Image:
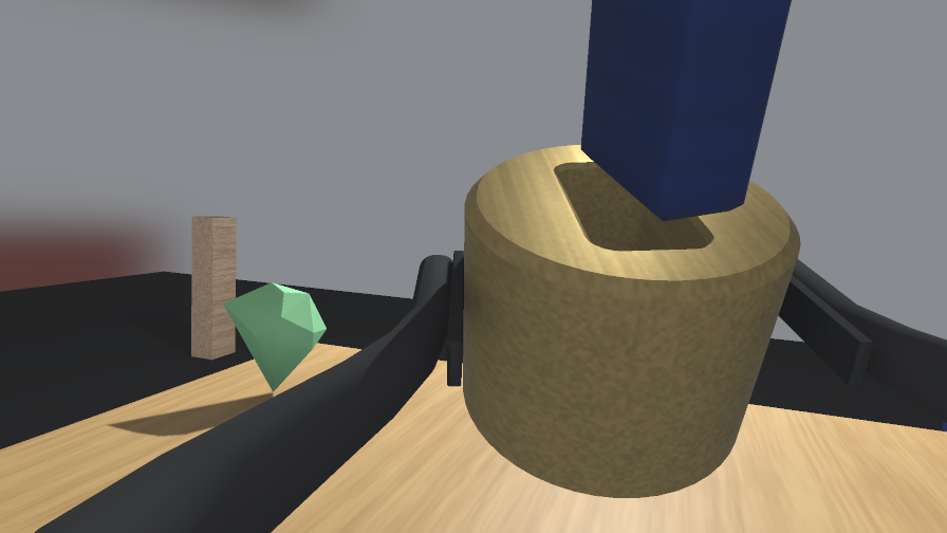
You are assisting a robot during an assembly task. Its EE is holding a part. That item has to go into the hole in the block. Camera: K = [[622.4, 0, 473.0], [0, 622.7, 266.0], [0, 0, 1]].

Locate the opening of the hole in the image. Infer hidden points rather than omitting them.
[625, 199]
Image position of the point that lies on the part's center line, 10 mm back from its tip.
[664, 102]
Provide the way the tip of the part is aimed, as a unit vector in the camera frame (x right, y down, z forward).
[0.02, 0.85, 0.53]
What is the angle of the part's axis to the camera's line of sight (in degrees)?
66
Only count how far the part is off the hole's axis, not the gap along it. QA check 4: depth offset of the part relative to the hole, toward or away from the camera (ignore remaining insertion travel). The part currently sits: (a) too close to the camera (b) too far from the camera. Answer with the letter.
a
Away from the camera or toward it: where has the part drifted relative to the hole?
Toward it
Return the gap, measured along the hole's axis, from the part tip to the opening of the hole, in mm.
4.5
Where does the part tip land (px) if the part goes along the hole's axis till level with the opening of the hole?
[647, 213]
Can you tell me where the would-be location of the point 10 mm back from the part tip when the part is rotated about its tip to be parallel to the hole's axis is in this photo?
[667, 102]
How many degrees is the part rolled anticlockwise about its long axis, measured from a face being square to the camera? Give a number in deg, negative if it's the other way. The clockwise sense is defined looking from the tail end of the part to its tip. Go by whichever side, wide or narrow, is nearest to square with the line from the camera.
32
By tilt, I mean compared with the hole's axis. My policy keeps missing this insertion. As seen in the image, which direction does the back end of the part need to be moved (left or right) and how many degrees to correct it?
Right, 2 degrees
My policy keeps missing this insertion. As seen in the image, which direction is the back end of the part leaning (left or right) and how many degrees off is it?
Left, 2 degrees
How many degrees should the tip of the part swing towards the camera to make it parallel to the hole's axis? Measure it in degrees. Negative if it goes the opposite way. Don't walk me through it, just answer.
1
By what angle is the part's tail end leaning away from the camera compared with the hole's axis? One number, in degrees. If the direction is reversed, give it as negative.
-1
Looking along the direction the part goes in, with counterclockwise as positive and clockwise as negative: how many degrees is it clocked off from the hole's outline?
11°
